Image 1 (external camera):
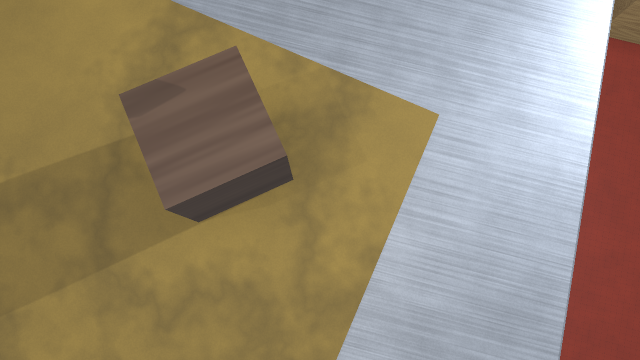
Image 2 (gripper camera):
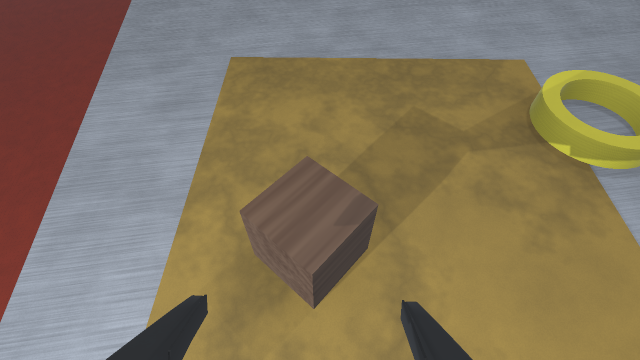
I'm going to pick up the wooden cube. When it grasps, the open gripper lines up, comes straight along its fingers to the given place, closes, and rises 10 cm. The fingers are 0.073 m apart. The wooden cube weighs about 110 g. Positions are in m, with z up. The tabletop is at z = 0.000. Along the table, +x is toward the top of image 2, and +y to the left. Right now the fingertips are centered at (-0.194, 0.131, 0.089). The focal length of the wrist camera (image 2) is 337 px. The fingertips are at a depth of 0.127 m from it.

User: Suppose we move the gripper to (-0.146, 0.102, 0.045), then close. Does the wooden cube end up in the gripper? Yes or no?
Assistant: No

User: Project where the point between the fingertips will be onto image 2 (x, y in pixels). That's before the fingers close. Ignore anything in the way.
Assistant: (360, 243)
